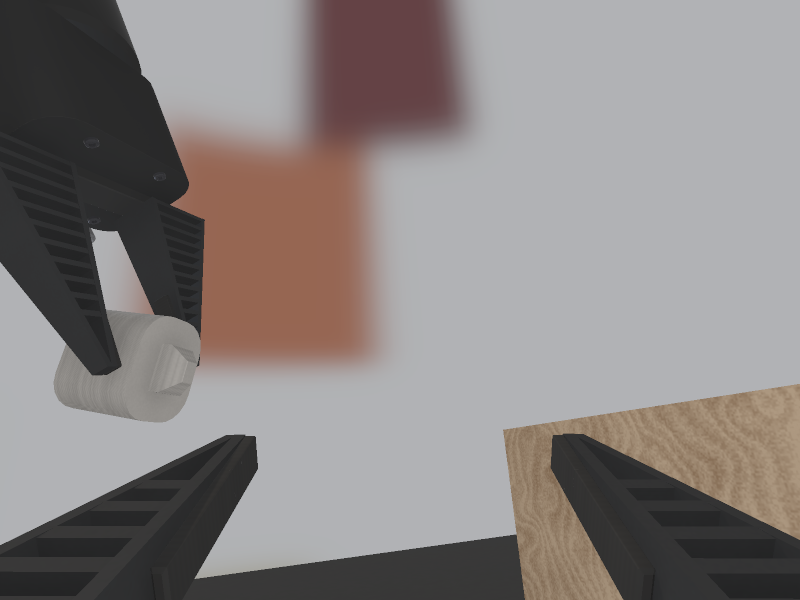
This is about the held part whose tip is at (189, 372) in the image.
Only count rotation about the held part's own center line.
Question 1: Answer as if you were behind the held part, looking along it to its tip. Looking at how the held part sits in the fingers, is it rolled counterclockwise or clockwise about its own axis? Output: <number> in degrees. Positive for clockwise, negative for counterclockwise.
-11
